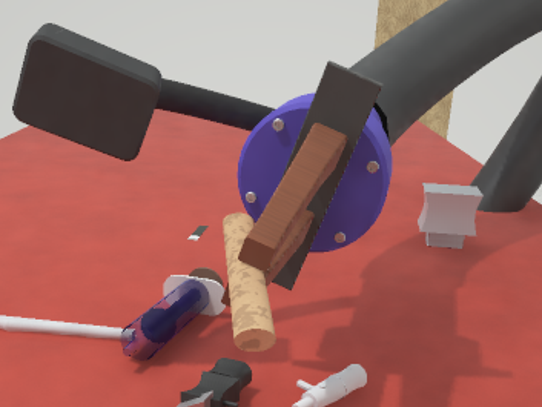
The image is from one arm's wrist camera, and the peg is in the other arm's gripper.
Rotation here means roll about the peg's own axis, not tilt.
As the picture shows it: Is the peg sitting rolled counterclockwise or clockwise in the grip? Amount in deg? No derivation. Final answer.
Counterclockwise, 17°
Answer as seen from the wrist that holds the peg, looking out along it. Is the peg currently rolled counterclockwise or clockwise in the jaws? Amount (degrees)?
Clockwise, 17°
